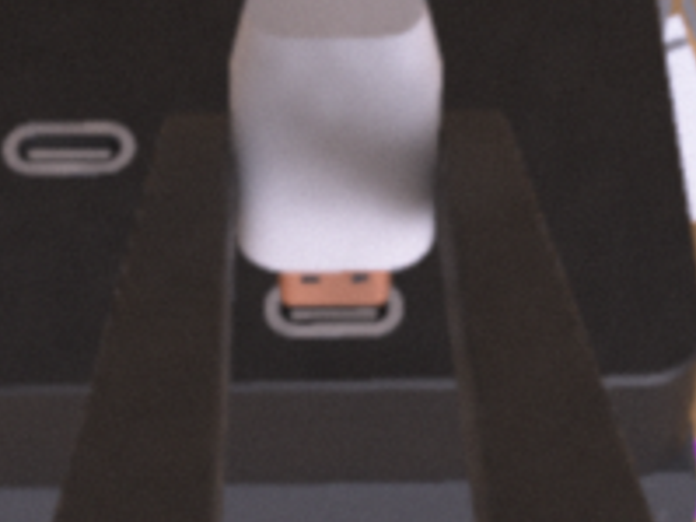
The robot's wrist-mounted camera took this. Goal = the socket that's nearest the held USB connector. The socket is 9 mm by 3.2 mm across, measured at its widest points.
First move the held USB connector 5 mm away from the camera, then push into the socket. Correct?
No. Swing the held USB connector's tail end 4° toward the camera, pivoting on its tip. Then make that move, and slide it straight in.
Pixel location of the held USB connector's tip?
(334, 293)
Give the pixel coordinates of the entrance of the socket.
(333, 307)
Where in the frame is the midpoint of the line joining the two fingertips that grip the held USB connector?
(334, 156)
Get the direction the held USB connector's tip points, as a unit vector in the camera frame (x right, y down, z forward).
[0.00, 0.76, 0.65]
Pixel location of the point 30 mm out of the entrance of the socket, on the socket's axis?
(335, 66)
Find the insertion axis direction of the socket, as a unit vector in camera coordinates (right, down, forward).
[0.00, 0.71, 0.71]
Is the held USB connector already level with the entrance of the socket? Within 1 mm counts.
No
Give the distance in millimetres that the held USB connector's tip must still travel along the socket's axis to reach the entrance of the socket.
10 mm
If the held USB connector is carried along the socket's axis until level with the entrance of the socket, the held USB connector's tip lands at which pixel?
(334, 366)
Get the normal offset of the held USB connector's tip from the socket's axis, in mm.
5 mm
